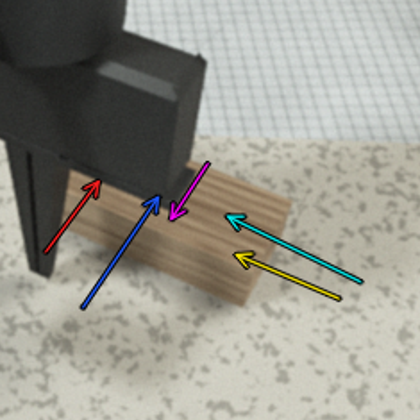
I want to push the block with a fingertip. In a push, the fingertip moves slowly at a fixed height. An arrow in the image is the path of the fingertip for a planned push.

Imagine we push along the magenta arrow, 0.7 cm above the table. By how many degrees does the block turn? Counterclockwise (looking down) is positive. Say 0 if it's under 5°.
0
